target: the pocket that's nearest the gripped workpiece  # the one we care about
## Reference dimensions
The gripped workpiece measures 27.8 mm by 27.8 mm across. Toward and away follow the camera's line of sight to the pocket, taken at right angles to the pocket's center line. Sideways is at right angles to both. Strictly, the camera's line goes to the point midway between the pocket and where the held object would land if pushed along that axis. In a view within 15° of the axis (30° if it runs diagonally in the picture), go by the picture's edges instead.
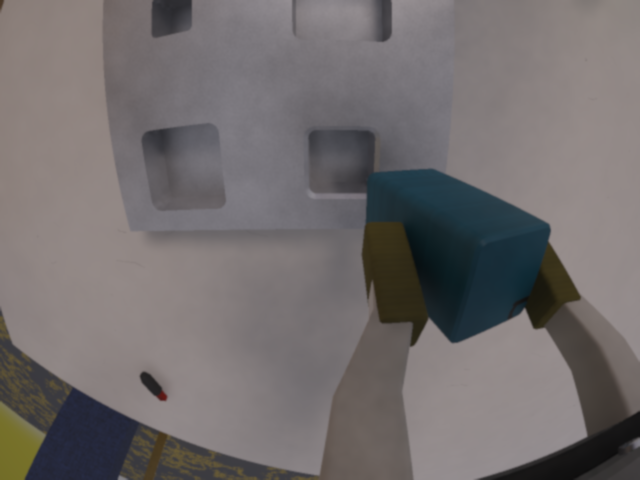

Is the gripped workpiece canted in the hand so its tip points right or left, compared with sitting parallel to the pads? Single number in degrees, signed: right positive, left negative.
-17
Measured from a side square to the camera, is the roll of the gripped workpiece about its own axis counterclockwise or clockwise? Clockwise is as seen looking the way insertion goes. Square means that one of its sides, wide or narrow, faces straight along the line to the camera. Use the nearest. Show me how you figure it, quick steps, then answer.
Across its tip, its midline runs from [397, 241] to [403, 171]
Square to the camera, that would run from [380, 239] to [421, 177]
So it's rolled about 35° counterclockwise
So: Counterclockwise
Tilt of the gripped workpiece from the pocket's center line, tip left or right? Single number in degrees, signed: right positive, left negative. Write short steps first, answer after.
Tip at [400, 208]
30 mm back along its center line: [455, 247]
If it were straight, that would be at [427, 250]
The difference has a component of 28.8 px right
At about 3.66 px/mm, that's 28.8 / 3.66 = 7.9 mm
Its back end leans asin(7.9 / 30) = 15° that way, so its tip points left
So: -15
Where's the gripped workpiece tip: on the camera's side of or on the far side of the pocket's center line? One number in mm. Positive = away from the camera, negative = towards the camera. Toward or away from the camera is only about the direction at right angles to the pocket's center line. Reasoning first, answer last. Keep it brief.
Tip at [400, 208], pocket at [342, 163]
Gap along the axis ≈ 34.6 mm
Pushed straight in, it lands at [382, 180]
Its miss has a component of 33.5 px away from the camera
Scale that way ≈ 2.16 px/mm
Offset = 33.5 / 2.16 = 15.5 mm
So: +15.5
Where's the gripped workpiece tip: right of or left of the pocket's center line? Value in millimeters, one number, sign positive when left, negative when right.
-12.6
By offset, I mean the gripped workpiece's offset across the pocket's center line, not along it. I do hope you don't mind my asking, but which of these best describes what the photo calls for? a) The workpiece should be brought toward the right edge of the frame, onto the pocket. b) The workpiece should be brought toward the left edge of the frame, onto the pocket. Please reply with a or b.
b
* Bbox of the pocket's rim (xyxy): [307, 130, 376, 195]
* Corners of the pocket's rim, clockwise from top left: [307, 130], [376, 131], [373, 195], [309, 195]
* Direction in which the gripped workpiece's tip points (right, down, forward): [-0.29, -0.43, 0.85]
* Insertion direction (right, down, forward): [0.00, -0.46, 0.89]
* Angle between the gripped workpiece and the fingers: 24°
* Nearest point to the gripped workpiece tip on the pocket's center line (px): [348, 186]
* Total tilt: 17°
